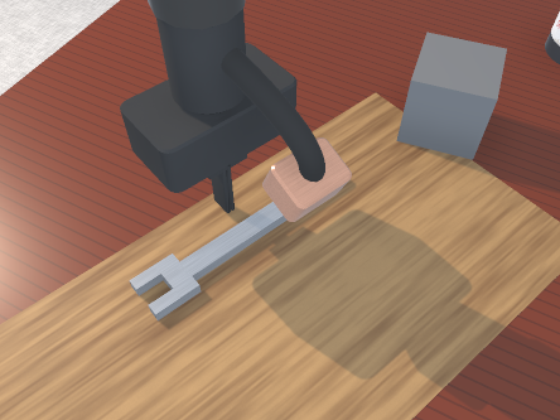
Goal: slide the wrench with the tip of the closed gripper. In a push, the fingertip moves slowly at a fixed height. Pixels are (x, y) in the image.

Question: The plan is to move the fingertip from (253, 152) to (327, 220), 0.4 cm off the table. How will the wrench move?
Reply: It slides, and turns clockwise by about 25° (seen from above).
